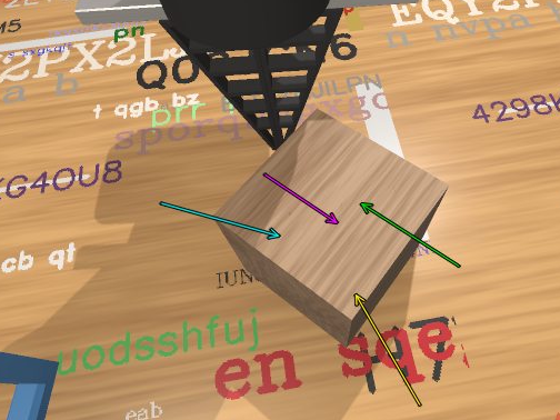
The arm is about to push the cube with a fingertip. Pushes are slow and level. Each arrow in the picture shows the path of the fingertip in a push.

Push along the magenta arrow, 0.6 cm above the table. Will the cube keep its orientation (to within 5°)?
No
